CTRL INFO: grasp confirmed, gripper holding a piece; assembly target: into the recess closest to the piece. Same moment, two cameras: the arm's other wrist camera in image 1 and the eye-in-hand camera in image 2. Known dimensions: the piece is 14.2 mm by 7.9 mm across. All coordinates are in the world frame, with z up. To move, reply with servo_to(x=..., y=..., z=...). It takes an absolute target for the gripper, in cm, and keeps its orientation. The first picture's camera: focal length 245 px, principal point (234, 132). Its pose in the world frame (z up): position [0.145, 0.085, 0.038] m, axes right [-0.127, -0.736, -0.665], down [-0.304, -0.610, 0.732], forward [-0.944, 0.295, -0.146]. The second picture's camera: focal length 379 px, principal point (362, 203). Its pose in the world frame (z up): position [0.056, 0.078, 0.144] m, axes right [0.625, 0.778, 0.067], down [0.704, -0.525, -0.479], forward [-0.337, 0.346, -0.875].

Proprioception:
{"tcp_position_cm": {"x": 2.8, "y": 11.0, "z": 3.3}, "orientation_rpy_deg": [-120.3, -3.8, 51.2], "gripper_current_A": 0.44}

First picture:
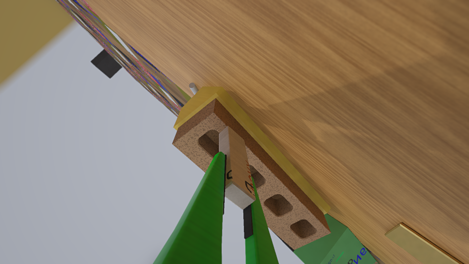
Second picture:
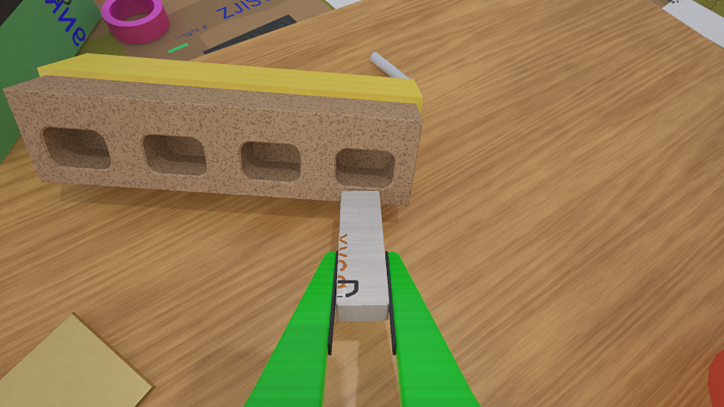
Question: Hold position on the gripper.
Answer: servo_to(x=2.8, y=11.0, z=3.3)
